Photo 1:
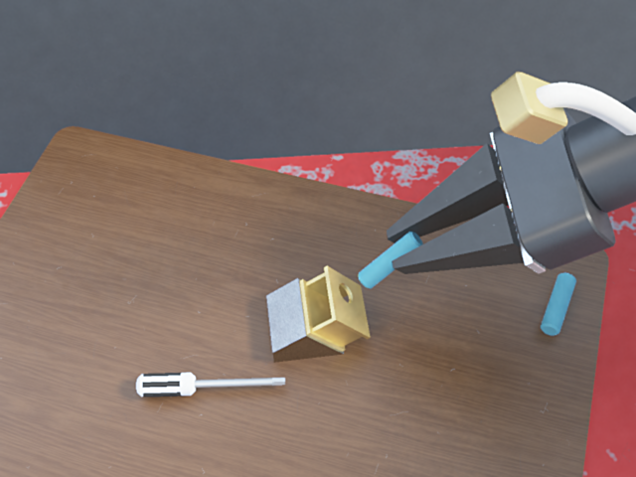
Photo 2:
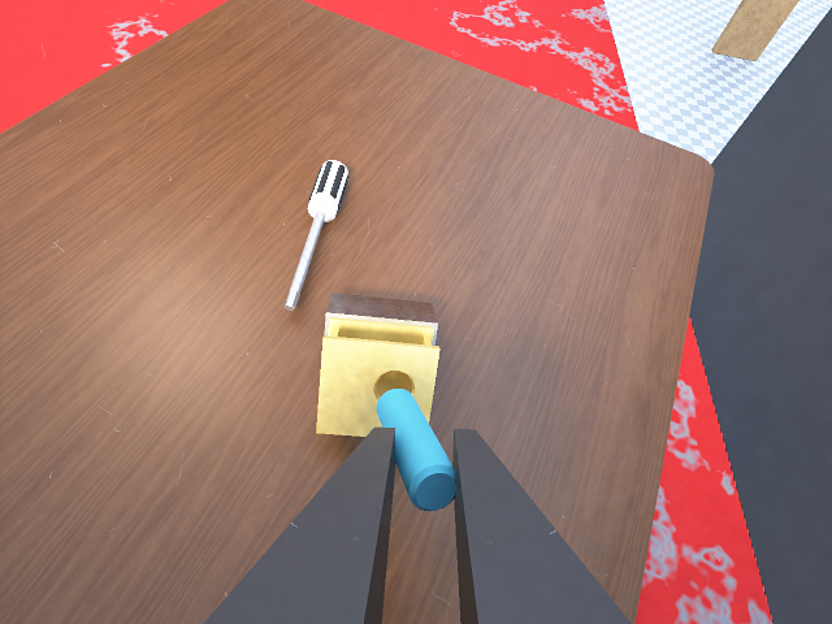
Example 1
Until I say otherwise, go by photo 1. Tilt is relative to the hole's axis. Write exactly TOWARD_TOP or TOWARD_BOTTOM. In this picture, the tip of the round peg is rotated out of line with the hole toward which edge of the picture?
TOWARD_BOTTOM
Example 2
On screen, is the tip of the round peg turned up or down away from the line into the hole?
down
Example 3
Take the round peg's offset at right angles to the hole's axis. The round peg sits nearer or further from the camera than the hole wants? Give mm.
Nearer, 2.8 mm.
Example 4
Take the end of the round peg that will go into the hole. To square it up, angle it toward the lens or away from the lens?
Away from the lens
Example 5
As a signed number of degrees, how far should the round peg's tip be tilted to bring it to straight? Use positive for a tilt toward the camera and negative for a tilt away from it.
-4°
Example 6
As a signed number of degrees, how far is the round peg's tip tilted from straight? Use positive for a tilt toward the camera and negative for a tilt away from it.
+4°
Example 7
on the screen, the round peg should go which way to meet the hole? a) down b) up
a
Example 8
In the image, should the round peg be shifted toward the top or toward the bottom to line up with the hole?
Toward the bottom
